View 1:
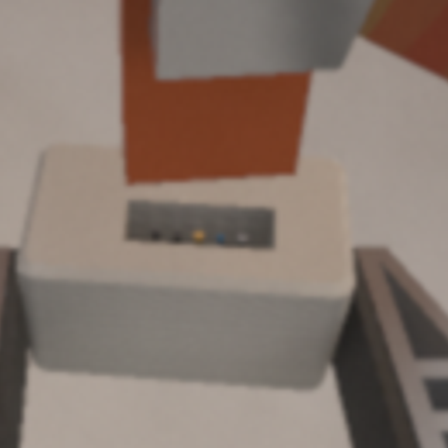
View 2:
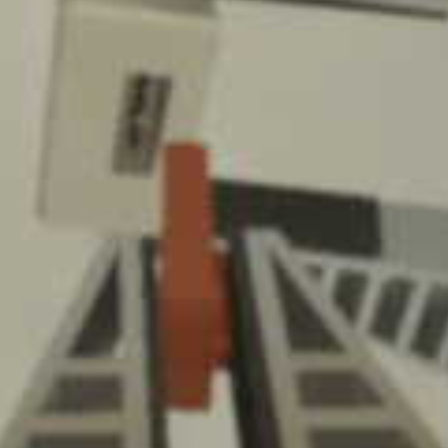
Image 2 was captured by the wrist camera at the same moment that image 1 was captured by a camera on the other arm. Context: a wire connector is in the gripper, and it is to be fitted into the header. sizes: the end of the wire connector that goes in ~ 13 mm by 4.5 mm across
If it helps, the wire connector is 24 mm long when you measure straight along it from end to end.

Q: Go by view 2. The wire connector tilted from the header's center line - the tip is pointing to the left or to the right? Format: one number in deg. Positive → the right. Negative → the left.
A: 3
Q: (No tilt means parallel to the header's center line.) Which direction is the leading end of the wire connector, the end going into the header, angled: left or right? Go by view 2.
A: right
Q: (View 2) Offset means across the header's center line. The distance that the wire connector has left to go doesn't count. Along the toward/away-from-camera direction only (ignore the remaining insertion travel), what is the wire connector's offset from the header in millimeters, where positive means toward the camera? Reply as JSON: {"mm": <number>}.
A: {"mm": -1.0}
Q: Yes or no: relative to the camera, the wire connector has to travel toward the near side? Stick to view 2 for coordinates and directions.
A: Yes
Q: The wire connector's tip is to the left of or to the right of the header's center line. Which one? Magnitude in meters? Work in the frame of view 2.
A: right, 0.0041 m
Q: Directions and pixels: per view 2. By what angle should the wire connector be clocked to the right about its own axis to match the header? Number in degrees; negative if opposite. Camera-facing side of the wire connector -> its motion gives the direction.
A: 9
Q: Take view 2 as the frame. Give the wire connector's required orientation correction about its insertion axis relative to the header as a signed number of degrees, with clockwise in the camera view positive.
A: 9°
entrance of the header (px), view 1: (200, 224)
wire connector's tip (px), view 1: (206, 163)
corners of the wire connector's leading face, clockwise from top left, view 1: (122, 150), (284, 140), (295, 178), (125, 188)
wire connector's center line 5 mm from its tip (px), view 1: (210, 111)
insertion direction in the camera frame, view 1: [0.03, 0.61, 0.80]
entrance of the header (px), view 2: (140, 127)
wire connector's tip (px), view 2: (183, 192)
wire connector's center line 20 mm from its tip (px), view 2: (185, 328)
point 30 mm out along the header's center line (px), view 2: (150, 311)
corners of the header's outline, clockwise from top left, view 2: (126, 71), (174, 76), (152, 178), (109, 174)
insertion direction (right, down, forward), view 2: [-0.01, -0.68, 0.73]
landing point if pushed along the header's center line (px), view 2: (177, 131)
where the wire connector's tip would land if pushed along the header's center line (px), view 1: (198, 259)
